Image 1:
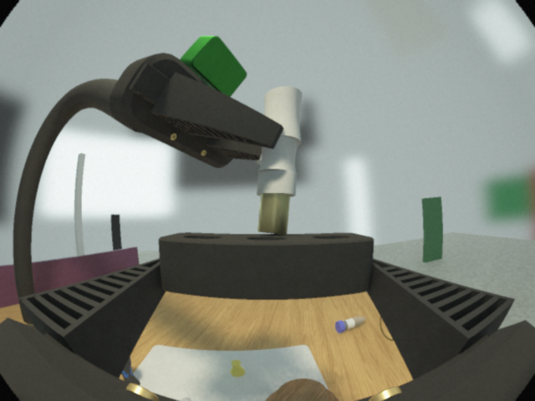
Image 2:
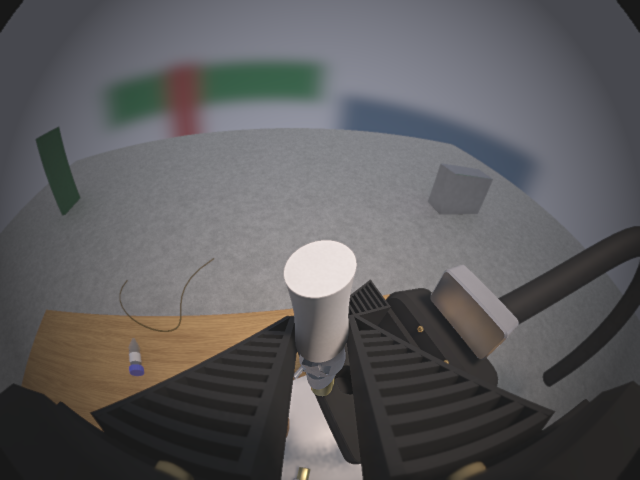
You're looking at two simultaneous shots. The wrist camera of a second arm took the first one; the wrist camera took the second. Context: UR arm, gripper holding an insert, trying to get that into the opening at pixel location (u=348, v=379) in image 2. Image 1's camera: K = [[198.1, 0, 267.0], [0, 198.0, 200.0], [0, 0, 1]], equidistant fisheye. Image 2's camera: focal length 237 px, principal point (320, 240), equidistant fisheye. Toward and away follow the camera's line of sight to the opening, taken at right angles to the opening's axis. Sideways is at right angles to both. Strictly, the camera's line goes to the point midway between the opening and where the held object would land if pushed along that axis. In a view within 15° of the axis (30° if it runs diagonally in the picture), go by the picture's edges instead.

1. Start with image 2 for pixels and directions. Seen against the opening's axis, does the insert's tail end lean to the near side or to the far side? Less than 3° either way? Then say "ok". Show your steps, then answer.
Tip at (323, 383)
50 mm back along its center line: (322, 332)
If it were straight, that would be at (335, 339)
The difference has a component of 2.0 px to the far side
At about 2.26 px/mm, that's 2.0 / 2.26 = 0.9 mm
Its tail end leans asin(0.9 / 50) = 1° that way, so its tip points to the near side
Final answer: ok
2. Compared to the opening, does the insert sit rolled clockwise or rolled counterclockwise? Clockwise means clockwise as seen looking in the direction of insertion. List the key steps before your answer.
Across its tip, its midline runs from (313, 380) to (332, 385)
Matched to the opening, that would run from (313, 386) to (332, 380)
So it's rolled about 39° clockwise
Final answer: clockwise
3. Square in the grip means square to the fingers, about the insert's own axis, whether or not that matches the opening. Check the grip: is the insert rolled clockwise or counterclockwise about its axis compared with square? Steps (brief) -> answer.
Across its tip, its midline runs from (313, 380) to (332, 385)
Square in the fingers, that would run from (313, 383) to (333, 383)
So it's rolled about 17° clockwise
Final answer: clockwise
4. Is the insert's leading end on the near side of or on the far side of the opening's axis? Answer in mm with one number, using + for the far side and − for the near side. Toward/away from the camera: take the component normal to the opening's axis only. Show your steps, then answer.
Image 2: tip at (323, 383), opening at (348, 379)
Image 1: tip at (272, 233), opening at (266, 238)
Let g be the gap along the axis, d the offset away from image 2's camera, and s the offset to the right in image 2
s ≈ -12.0 mm
In image 2 it looks -8.1 mm out along the axis: 0.39 g + 0.92 d + 0.1 s = -8.1
In image 1 it looks 2.6 mm out along the axis: 0.99 g - 0.09 d - 0.09 s = 2.6
Solving: g = 0.8 mm, d = -7.8 mm
Final answer: -7.8
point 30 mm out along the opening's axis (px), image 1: (266, 171)
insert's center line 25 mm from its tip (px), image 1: (276, 185)
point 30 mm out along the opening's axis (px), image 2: (359, 356)
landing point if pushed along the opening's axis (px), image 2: (322, 383)
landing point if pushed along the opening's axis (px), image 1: (272, 234)
